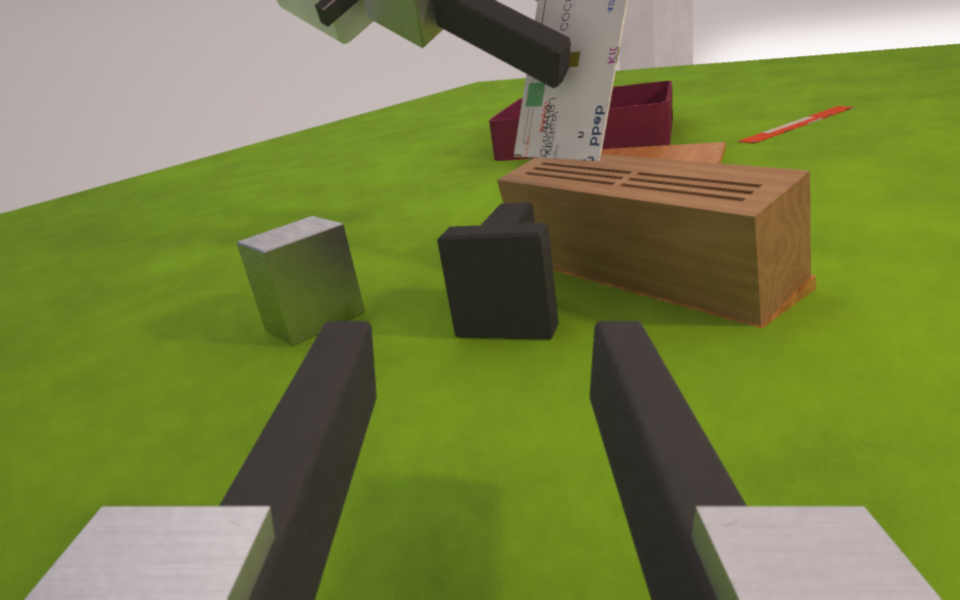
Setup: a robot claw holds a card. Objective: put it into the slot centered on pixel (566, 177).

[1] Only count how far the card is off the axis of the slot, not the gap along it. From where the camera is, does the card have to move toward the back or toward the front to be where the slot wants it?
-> front

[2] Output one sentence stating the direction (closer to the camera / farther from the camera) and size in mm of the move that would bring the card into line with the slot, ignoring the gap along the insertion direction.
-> Move it 3.6 mm closer to the camera.

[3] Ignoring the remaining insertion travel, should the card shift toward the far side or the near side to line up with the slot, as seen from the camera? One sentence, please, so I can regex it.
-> It should shift toward the near side.

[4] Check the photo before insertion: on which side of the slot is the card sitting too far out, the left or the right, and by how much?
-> The left, 3.7 mm

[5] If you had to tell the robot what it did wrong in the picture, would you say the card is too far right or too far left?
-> I'd say it's too far left.

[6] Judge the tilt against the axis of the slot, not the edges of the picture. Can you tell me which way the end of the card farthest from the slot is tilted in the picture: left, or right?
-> Right

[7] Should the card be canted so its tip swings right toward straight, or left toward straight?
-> Right

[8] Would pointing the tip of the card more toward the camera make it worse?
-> Yes
